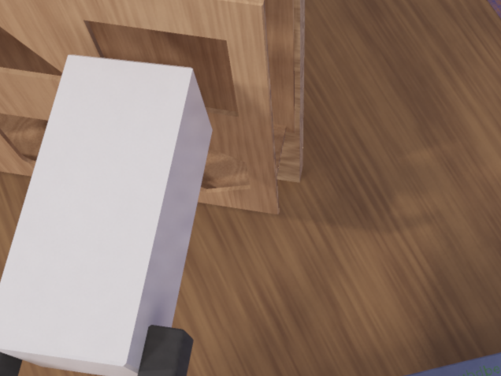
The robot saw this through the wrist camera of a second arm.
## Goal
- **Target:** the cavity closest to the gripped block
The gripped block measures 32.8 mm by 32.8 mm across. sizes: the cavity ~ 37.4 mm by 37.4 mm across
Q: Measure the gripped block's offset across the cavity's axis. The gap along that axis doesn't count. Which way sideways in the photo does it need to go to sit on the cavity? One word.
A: right
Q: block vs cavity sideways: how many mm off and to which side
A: 4 mm, left
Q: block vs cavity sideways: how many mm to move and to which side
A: 4 mm, right
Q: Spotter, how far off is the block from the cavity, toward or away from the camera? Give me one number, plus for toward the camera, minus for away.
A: -3 mm
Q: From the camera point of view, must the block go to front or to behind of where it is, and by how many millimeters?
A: To front, 3 mm
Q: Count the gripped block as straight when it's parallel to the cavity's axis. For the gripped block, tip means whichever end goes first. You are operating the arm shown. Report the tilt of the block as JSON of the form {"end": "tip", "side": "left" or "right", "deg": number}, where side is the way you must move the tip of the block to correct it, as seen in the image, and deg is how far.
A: {"end": "tip", "side": "right", "deg": 2}
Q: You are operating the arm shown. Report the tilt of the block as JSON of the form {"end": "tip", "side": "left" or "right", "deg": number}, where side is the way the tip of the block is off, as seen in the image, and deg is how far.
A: {"end": "tip", "side": "left", "deg": 2}
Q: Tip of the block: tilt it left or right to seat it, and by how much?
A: Right by 2°
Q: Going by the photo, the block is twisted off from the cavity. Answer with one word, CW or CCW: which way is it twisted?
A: CCW
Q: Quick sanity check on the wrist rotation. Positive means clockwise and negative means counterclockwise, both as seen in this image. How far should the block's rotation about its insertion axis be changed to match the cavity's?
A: 2°
